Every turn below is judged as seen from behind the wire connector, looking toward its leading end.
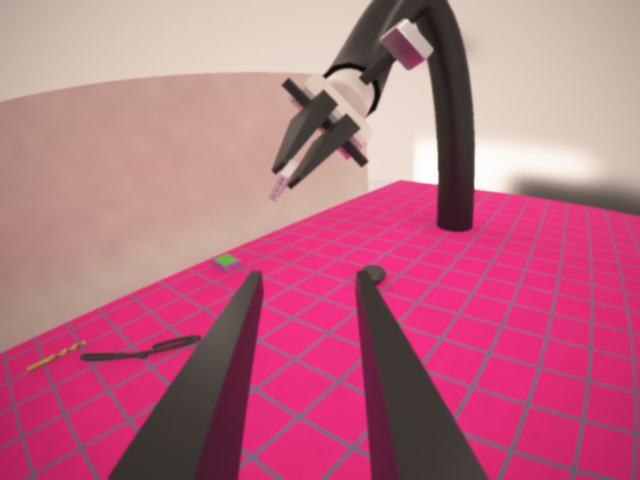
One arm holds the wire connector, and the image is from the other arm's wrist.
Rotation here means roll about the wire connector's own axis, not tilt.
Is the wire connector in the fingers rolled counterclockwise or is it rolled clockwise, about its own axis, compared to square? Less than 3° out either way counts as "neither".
Clockwise
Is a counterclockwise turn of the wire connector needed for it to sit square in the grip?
Yes
